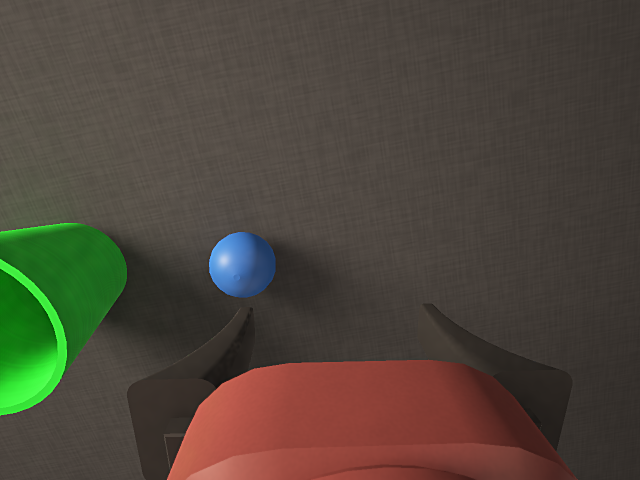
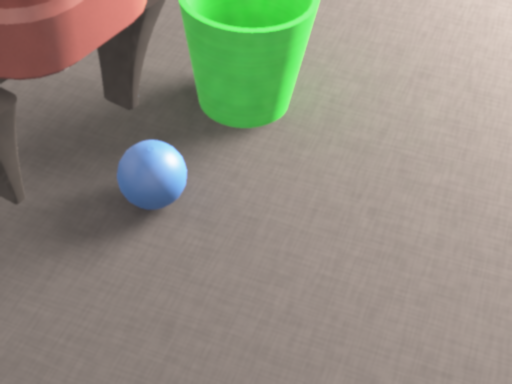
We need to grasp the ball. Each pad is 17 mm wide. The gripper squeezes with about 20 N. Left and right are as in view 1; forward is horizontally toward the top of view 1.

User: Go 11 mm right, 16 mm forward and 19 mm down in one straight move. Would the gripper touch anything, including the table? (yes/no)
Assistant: no
